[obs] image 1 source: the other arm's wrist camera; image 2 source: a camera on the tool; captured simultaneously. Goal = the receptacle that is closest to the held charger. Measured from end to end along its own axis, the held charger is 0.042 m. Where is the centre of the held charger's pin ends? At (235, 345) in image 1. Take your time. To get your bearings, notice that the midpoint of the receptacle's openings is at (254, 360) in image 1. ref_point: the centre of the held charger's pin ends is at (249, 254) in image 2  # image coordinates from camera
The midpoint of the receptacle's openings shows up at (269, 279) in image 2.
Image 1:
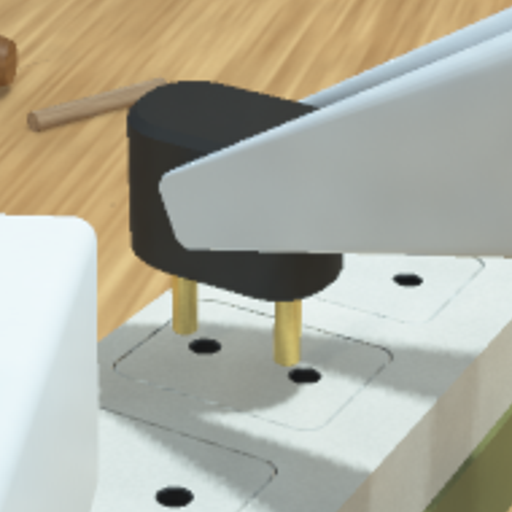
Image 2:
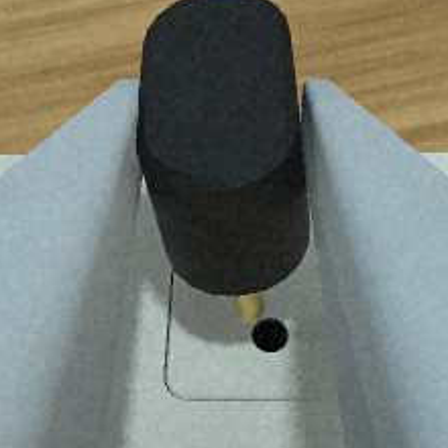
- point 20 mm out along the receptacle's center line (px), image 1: (257, 253)
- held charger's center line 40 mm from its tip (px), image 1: (236, 129)
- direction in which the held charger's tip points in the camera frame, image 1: [-0.02, 0.87, 0.49]
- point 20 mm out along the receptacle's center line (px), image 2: (268, 200)
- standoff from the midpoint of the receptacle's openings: 3.8 mm
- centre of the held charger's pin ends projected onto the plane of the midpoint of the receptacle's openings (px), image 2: (250, 268)
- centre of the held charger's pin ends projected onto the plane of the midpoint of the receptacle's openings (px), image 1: (235, 365)
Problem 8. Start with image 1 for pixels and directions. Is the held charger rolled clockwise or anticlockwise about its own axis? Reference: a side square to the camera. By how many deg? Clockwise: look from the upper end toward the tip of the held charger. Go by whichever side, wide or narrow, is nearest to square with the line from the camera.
clockwise, 28°
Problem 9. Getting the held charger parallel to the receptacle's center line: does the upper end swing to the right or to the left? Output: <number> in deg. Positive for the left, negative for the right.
-1
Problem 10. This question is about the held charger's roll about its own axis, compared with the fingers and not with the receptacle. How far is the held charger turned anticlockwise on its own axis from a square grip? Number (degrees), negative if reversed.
0
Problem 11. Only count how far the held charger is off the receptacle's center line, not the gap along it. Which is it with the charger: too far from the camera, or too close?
Too close to the camera, 1.7 mm.
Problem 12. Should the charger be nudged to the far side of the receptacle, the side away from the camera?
Yes
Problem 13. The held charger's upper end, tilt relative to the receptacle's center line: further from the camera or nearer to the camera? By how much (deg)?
nearer, 5°
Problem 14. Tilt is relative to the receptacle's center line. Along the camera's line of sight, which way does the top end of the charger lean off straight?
Toward the camera
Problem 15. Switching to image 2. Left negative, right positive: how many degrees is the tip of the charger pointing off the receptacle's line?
5°
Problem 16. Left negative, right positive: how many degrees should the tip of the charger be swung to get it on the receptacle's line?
-5°
